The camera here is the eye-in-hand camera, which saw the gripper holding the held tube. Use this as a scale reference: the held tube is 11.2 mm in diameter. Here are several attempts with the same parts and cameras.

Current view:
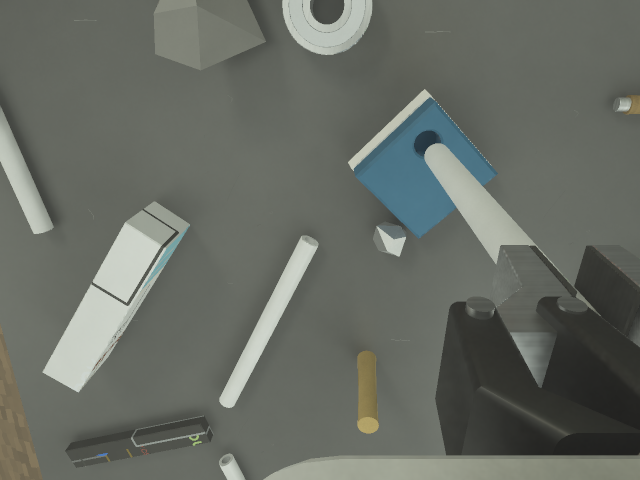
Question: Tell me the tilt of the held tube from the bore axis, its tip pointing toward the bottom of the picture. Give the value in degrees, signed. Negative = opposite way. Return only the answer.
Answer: 0
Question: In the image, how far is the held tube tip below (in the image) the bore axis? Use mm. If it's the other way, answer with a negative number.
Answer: 0
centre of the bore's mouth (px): (427, 144)
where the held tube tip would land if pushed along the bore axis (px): (427, 144)
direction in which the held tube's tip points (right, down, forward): [0.00, -0.46, 0.89]
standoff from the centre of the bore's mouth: 19 mm

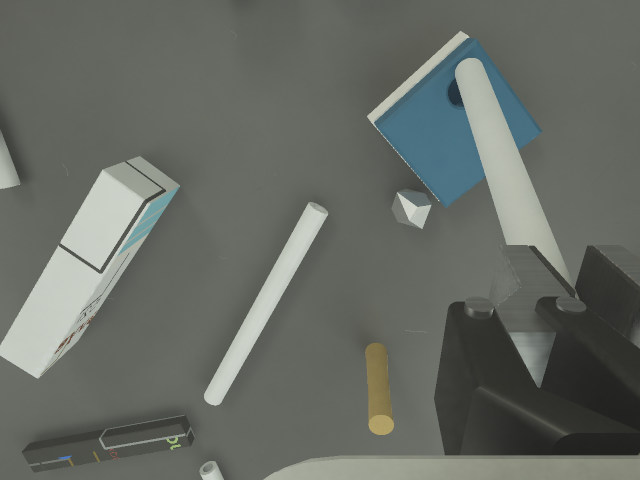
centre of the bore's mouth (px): (464, 91)
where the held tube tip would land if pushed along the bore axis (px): (467, 71)
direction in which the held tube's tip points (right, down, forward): [0.06, -0.72, 0.69]
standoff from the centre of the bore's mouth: 2 mm
